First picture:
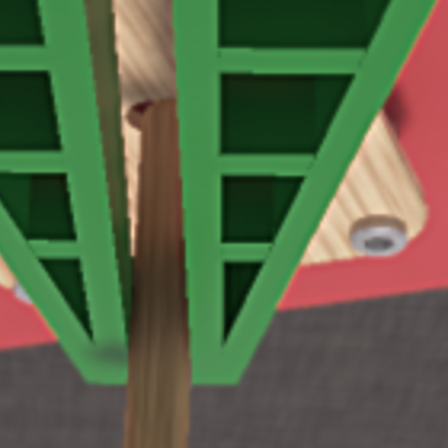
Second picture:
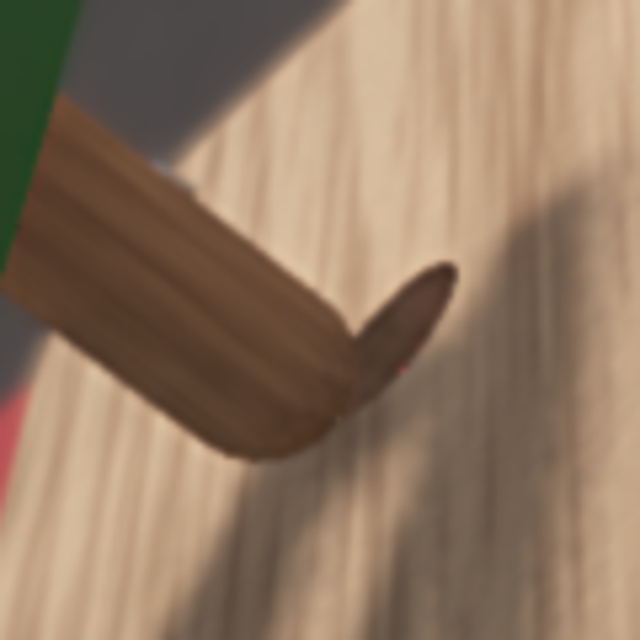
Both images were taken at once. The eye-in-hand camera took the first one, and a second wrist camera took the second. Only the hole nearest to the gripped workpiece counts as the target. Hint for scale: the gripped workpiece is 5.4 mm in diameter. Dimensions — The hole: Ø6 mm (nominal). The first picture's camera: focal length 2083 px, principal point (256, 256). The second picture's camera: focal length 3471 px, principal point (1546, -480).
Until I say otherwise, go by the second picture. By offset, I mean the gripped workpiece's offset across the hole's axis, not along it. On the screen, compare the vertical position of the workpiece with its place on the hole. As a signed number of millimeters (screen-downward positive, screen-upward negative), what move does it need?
-2.9 mm
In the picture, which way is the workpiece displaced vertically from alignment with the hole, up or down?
Down
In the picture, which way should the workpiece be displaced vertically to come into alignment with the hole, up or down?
Up
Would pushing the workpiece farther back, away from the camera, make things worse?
No
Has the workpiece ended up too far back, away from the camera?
No
